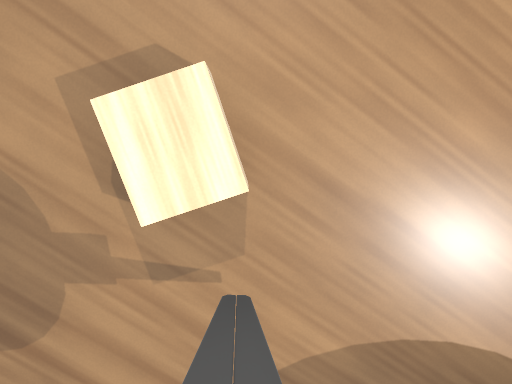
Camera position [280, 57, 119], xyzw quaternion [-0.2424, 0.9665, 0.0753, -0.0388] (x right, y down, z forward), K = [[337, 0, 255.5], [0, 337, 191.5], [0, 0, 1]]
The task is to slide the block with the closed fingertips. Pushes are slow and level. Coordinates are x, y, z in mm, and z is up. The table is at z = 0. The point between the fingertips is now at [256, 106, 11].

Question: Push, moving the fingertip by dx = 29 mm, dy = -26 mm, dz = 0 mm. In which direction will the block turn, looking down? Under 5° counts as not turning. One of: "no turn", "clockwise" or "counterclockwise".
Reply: no turn

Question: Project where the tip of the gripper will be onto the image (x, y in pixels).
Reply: [194, 192]

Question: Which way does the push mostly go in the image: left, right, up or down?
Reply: up

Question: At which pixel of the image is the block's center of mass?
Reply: [178, 145]

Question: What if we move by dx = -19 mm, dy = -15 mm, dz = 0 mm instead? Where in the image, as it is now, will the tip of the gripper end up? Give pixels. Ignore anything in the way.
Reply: [305, 284]
